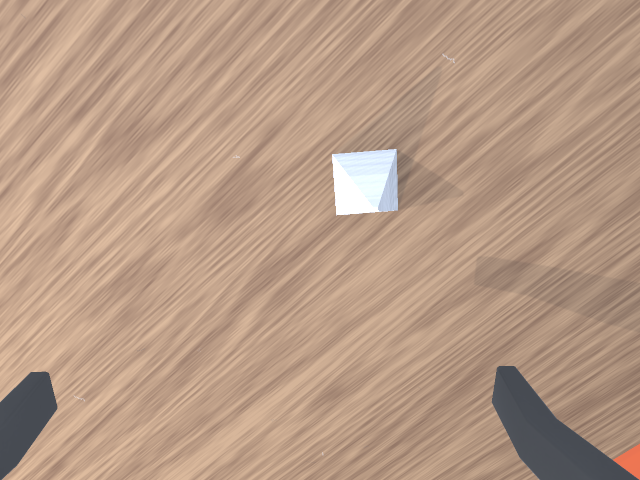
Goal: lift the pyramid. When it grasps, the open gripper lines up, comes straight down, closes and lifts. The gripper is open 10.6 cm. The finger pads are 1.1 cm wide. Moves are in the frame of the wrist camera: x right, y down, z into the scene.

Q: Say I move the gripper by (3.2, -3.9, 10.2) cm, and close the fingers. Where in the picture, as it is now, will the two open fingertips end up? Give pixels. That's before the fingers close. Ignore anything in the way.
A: (249, 234) and (486, 232)

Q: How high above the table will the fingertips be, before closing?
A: 1.8 cm

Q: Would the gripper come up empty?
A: Yes.
